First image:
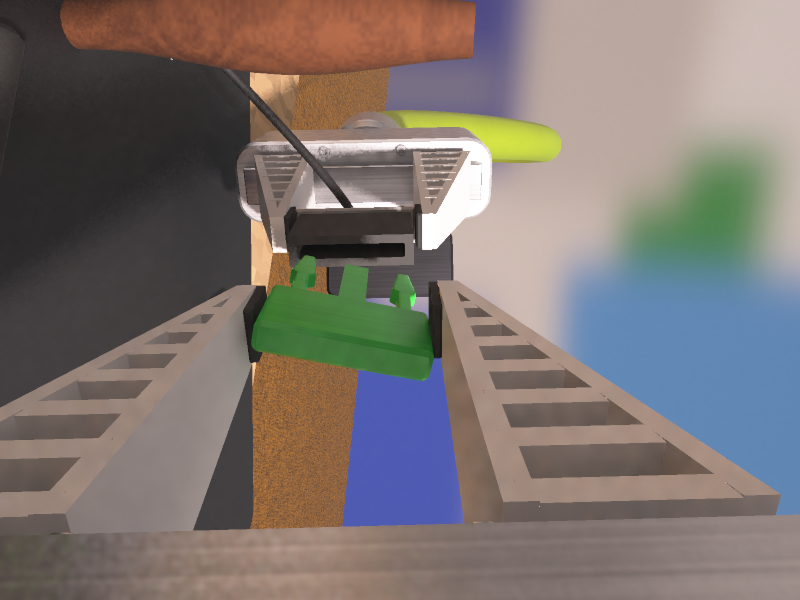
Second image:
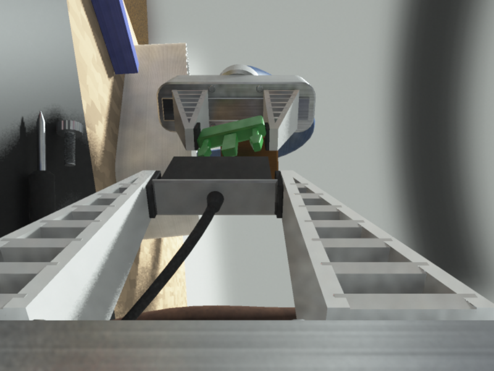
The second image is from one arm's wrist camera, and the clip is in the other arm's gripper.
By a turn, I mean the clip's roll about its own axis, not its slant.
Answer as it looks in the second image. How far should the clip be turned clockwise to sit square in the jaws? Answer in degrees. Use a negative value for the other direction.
13
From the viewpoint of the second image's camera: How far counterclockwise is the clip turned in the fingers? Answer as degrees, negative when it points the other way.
13
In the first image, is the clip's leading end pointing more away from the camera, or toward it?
away
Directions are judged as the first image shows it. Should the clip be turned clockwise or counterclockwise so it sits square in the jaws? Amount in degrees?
counterclockwise, 13°
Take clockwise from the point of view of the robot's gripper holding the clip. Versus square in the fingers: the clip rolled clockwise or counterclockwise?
clockwise
